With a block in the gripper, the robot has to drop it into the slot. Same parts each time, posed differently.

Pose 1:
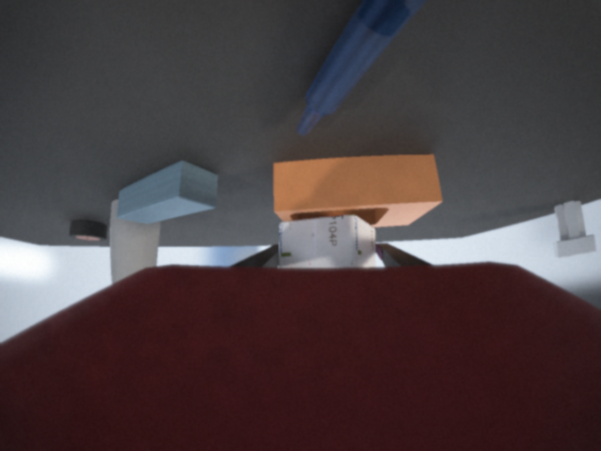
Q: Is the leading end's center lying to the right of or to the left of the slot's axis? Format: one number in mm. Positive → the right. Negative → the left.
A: -5
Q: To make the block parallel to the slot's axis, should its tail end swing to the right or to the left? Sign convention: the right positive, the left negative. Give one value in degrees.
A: 3
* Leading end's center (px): (330, 225)
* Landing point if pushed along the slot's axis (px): (329, 222)
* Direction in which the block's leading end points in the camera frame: [0.01, -0.98, 0.19]

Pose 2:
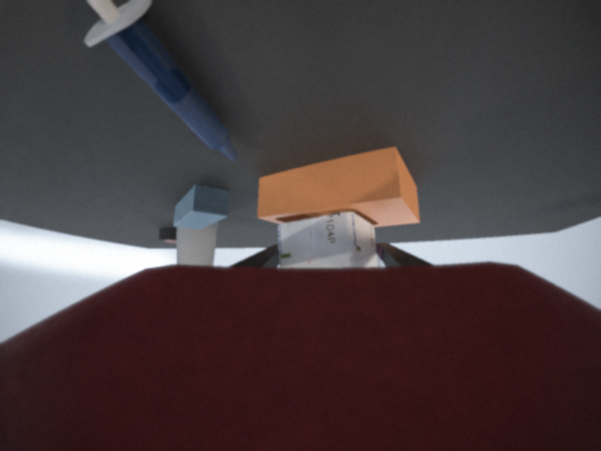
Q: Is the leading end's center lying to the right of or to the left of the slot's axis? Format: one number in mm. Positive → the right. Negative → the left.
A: -1
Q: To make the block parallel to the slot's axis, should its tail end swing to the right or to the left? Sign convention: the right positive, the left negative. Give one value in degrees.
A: -3
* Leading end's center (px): (328, 225)
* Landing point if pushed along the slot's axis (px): (328, 220)
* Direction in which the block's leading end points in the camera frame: [-0.05, -0.97, 0.22]

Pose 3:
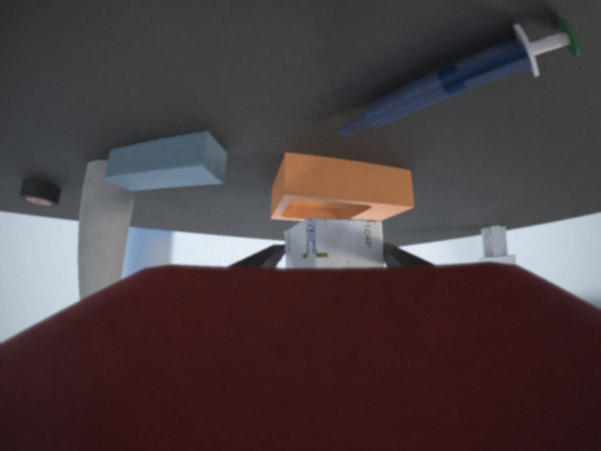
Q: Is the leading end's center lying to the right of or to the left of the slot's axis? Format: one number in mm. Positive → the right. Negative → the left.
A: 4
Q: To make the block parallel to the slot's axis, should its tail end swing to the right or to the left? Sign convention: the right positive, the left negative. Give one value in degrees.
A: -3
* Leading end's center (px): (330, 225)
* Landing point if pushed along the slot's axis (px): (330, 205)
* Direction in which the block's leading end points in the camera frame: [-0.03, -0.99, 0.17]

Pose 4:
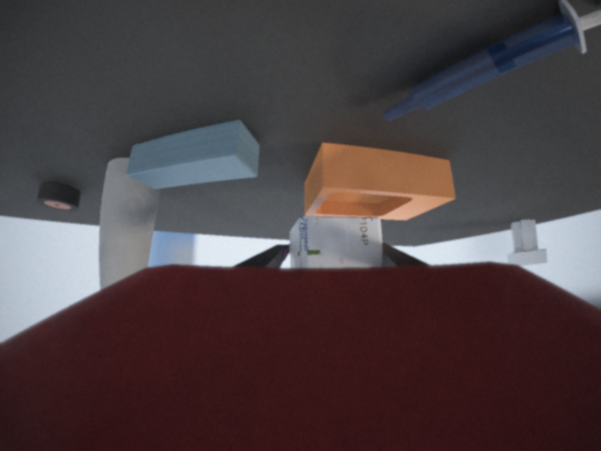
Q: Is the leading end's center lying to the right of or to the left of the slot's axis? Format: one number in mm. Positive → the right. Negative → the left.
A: -17
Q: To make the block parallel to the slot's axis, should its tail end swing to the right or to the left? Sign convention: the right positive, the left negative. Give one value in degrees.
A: -2
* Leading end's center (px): (331, 225)
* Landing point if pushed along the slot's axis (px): (330, 204)
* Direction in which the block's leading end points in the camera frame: [-0.03, -0.98, 0.20]

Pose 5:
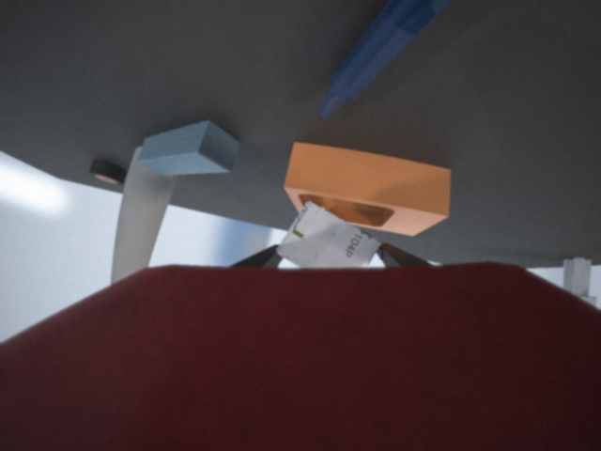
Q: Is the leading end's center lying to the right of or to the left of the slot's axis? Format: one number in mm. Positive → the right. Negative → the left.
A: 2
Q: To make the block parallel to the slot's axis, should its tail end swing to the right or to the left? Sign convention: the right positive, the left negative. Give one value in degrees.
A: 21
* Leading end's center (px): (345, 228)
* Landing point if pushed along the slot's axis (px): (348, 214)
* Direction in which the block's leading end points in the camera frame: [0.54, -0.84, 0.08]

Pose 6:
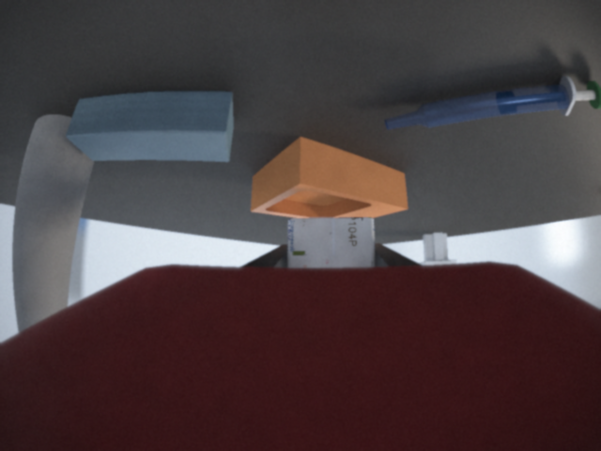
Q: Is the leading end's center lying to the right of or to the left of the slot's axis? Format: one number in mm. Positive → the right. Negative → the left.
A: 8
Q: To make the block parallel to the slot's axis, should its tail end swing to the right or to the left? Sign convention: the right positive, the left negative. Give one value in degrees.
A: 0
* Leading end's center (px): (330, 225)
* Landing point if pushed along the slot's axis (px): (330, 206)
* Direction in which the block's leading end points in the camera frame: [0.01, -0.98, 0.19]

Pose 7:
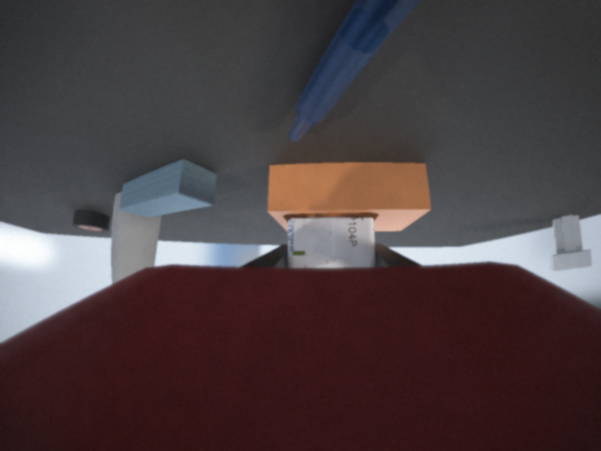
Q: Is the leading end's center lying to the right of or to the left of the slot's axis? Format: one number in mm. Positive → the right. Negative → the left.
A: 0
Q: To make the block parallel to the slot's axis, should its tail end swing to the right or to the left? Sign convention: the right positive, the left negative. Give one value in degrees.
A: 0
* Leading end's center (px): (330, 225)
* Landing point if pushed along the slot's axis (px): (330, 223)
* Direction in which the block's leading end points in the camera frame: [0.01, -0.98, 0.19]

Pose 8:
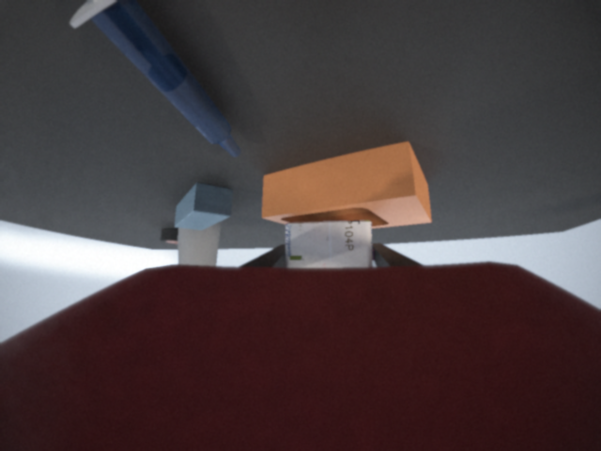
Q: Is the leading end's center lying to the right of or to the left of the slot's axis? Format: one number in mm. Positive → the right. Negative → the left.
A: -4
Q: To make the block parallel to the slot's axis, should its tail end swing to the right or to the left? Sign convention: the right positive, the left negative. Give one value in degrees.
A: 0
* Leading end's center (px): (330, 226)
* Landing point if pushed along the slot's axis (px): (330, 222)
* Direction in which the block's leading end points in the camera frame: [-0.01, -0.99, 0.13]
